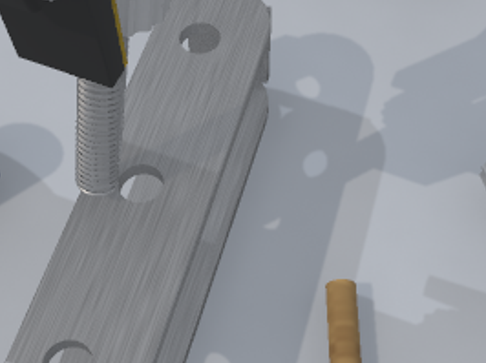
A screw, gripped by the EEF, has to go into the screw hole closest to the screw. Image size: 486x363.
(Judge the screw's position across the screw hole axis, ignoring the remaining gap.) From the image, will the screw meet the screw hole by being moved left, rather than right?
No
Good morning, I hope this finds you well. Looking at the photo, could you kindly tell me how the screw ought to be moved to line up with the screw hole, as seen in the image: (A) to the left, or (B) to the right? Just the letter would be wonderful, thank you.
B
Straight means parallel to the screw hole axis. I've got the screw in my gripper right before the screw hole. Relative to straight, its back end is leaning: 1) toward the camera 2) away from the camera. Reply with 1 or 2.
2
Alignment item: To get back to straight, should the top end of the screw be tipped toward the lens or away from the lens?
The top end should be tipped 10.4° toward the lens.
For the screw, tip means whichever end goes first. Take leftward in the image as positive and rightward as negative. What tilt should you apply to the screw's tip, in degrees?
-12.9°
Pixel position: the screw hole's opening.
[140, 183]
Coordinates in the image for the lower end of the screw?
[97, 182]
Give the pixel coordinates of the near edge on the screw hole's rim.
[145, 202]
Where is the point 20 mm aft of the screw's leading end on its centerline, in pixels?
[99, 125]
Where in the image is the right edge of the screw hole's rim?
[163, 178]
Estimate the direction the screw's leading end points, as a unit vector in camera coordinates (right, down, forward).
[-0.14, 0.66, 0.74]
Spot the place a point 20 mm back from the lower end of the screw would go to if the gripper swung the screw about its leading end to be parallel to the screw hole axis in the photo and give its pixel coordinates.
[84, 138]
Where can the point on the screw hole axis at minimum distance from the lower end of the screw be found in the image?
[138, 174]
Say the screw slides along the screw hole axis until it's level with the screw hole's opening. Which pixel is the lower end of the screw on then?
[100, 191]
